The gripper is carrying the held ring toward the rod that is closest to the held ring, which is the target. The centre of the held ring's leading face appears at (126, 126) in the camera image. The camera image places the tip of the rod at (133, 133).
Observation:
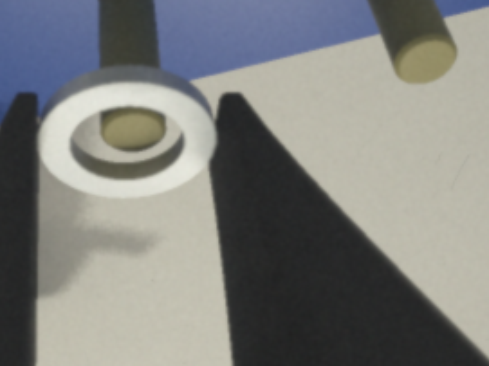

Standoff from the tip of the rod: 1.4 mm
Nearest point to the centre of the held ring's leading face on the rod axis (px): (133, 140)
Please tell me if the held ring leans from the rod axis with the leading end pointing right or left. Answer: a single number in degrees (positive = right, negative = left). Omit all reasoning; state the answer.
0
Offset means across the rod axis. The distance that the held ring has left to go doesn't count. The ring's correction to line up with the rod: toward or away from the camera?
Away
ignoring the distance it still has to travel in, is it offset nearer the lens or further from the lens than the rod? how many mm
nearer the lens, 3.6 mm
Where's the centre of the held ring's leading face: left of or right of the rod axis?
Left
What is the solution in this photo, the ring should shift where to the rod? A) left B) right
B
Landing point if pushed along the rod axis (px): (126, 120)
